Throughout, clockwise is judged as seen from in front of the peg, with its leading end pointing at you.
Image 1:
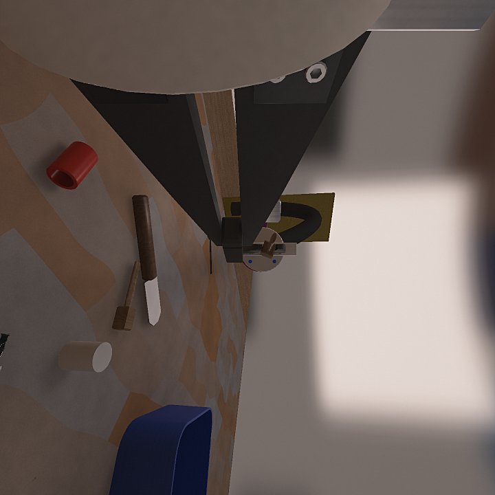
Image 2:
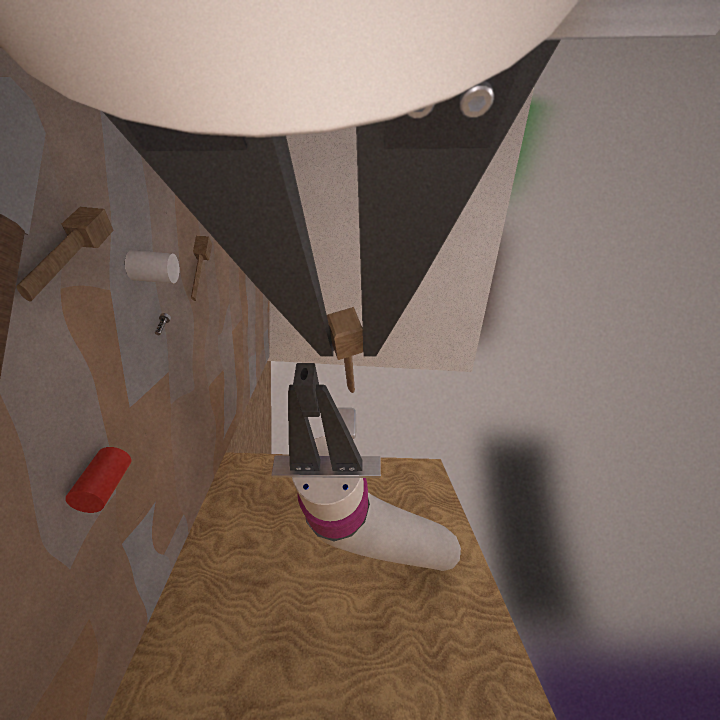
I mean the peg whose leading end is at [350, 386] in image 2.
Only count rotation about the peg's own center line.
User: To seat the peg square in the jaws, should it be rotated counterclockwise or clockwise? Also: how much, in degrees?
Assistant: Counterclockwise, 20 deg
